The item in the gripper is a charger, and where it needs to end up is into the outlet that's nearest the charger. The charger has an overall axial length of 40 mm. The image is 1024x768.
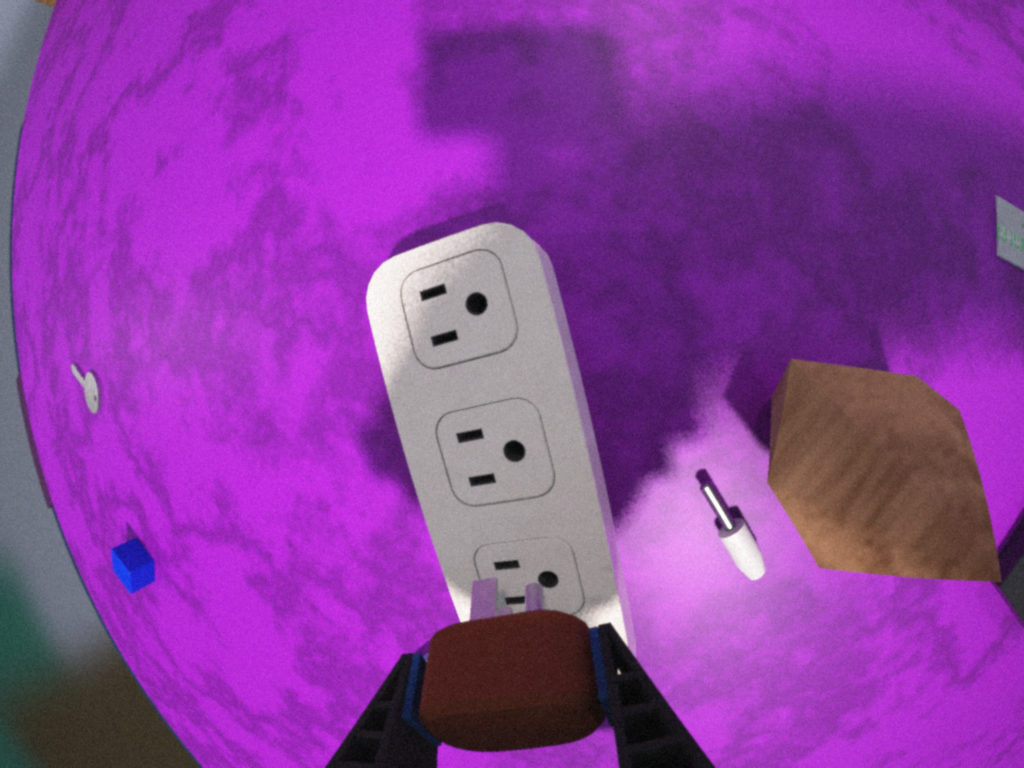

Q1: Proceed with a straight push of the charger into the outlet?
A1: Not yet. Tilt the charger's tail end 18° left and 10° to the near side, pivoting on its tip. Shift the charger 3 mm right and 4 mm to the far side. Then slide it straight in.
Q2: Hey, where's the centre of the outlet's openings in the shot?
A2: [528, 581]
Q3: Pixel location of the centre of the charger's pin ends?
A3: [512, 591]
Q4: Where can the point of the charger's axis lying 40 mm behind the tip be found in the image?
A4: [512, 731]
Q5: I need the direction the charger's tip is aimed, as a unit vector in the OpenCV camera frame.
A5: [0.00, -0.39, 0.92]
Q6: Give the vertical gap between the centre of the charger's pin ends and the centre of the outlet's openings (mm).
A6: 14 mm
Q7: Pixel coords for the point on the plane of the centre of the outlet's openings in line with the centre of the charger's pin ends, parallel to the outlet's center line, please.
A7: [523, 566]
